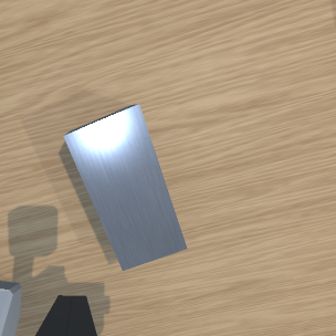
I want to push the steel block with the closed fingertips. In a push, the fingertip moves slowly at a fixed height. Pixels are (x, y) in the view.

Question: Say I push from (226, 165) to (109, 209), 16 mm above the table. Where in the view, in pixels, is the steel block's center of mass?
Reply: (126, 188)

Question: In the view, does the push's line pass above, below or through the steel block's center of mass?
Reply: Below it

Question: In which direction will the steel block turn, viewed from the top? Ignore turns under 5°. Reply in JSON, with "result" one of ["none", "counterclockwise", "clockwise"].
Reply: {"result": "clockwise"}
